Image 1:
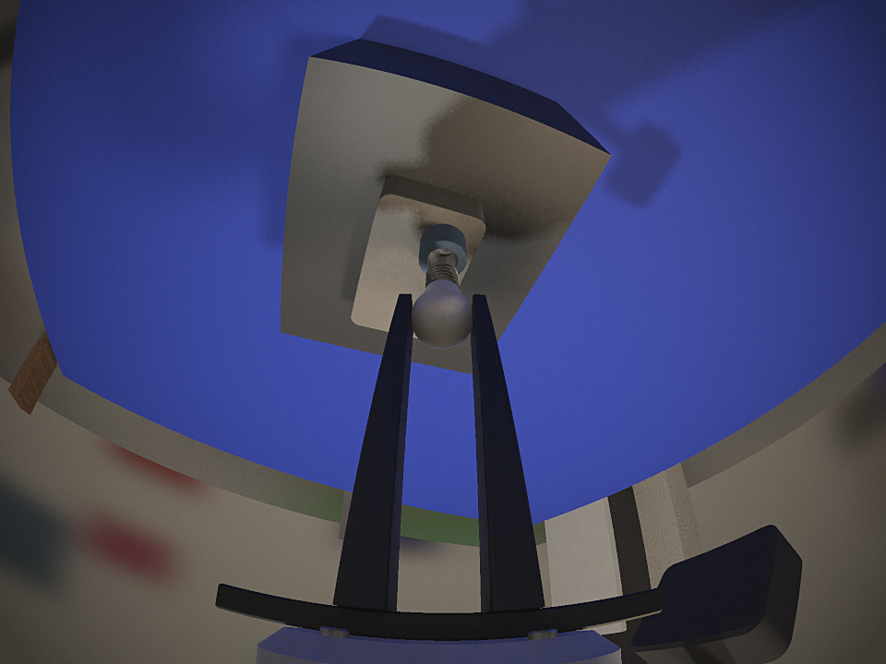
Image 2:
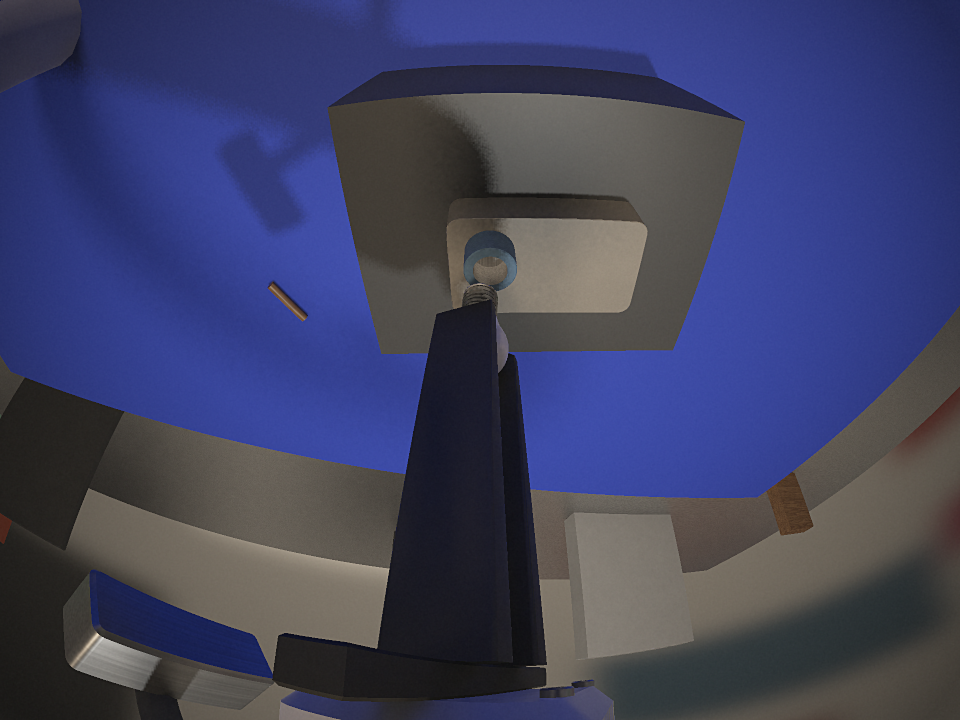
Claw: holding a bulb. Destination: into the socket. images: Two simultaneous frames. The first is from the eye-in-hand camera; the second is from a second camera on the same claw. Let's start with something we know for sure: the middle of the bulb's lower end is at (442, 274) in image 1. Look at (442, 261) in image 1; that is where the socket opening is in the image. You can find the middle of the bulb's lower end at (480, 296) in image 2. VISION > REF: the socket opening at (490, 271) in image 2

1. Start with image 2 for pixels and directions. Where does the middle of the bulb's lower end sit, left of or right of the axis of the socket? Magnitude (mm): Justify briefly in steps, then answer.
Leading end at (480, 296), socket at (490, 271)
Gap along the axis ≈ 13.0 mm
Pushed straight in, it lands at (480, 274)
Its miss has a component of 9.6 px left
Scale that way ≈ 2.78 px/mm
Offset = 9.6 / 2.78 = 3.5 mm
So: 3.5 mm left

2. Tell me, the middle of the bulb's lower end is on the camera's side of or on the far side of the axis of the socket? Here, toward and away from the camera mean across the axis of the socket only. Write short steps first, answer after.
Image 2: leading end at (480, 296), socket at (490, 271)
Image 1: leading end at (442, 274), socket at (442, 261)
Let g be the gap along the axis, d the offset away from image 2's camera, and s the offset to the right in image 2
s ≈ -3.4 mm
In image 2 it looks 8.3 mm out along the axis: 0.56 g + 0.83 d + 0.02 s = 8.3
In image 1 it looks 4.7 mm out along the axis: 0.59 g - 0.25 d + 0.77 s = 4.7
Solving: g = 13.0 mm, d = 1.3 mm
So: Far side
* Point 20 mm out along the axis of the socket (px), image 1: (442, 294)
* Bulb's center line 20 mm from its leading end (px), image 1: (442, 308)
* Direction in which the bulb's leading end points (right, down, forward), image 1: [0.00, -0.68, 0.74]
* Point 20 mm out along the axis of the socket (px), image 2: (491, 306)
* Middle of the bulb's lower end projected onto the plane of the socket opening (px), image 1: (442, 253)

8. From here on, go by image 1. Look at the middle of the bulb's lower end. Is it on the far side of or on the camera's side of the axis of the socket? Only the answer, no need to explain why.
Camera's side
